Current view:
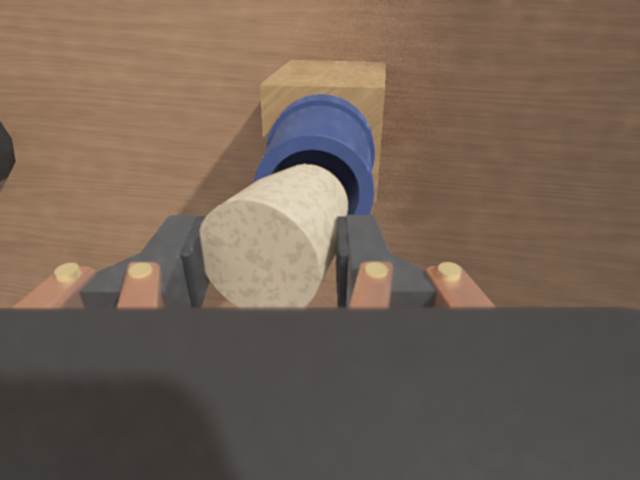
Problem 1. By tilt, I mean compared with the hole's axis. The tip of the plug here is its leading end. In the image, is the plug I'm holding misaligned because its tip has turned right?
Yes

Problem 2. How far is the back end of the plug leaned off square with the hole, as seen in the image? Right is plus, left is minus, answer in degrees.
-15.6°

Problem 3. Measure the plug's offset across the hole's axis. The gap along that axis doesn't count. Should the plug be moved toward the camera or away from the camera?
away from the camera

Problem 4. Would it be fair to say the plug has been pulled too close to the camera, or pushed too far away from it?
pulled
